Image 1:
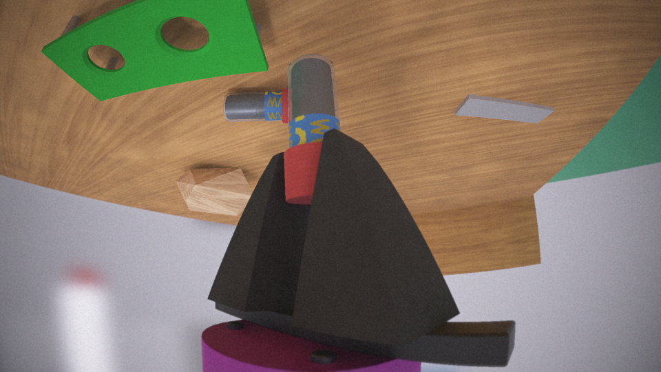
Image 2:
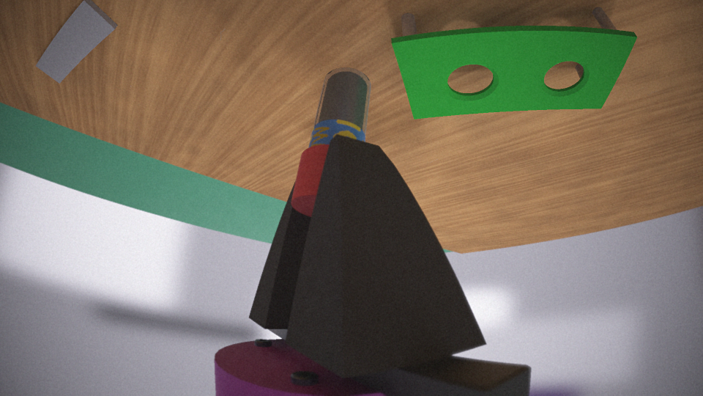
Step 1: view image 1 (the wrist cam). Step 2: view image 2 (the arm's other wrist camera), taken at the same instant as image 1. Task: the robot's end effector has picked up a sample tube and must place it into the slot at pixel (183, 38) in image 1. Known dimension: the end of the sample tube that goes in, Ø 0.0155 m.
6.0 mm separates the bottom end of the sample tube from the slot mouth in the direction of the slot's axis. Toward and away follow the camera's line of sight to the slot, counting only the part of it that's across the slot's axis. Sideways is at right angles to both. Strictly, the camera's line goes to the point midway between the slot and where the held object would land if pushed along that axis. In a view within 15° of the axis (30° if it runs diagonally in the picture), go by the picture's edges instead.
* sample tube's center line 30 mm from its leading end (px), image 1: (315, 150)
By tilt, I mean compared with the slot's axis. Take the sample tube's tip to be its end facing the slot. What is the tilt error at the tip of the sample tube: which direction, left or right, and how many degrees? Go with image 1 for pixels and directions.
Left, 4°
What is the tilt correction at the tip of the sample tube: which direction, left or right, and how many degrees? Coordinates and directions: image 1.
Right, 4°
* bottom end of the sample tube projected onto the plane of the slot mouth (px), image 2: (348, 69)
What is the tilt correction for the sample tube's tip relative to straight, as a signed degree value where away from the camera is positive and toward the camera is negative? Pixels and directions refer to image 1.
+3°
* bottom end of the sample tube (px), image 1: (310, 66)
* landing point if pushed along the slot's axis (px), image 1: (311, 53)
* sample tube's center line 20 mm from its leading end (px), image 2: (339, 131)
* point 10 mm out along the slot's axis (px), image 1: (175, 61)
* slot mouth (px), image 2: (471, 83)
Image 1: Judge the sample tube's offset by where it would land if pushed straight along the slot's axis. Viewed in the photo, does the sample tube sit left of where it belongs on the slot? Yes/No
No
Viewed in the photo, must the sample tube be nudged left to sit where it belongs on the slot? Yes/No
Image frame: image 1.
Yes
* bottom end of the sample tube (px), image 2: (347, 82)
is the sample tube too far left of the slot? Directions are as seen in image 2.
yes
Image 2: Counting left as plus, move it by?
-42.5 mm
